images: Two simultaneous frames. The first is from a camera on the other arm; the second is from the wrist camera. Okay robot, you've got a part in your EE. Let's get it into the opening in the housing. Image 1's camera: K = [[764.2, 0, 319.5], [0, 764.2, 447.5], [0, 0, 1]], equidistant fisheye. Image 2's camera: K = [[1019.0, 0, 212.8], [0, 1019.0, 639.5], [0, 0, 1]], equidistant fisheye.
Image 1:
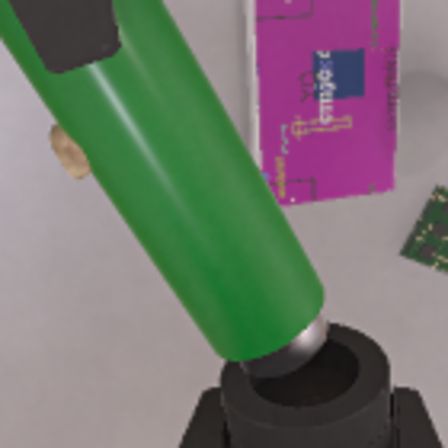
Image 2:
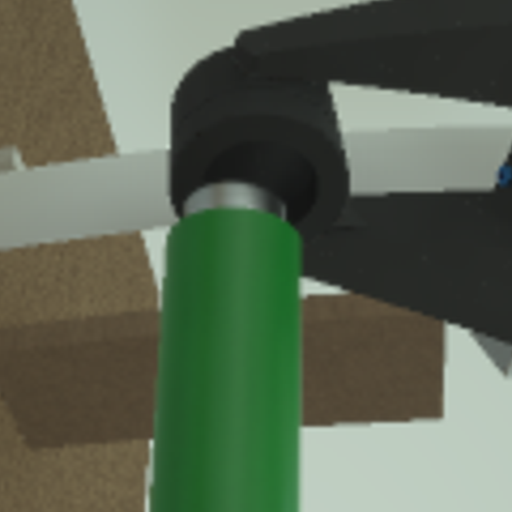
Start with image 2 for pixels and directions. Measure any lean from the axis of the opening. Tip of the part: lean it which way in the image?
Left
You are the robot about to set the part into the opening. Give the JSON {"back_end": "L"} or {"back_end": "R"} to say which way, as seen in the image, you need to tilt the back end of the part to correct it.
{"back_end": "R"}
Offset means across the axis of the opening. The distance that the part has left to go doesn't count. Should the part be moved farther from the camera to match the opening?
No
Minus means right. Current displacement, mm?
4.0 mm
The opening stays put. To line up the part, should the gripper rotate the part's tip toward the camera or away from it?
Rotate the tip 20° away from the camera.
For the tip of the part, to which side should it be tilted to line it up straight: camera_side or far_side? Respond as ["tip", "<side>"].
["tip", "far_side"]
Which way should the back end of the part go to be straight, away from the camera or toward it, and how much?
Toward the camera, 20 degrees.
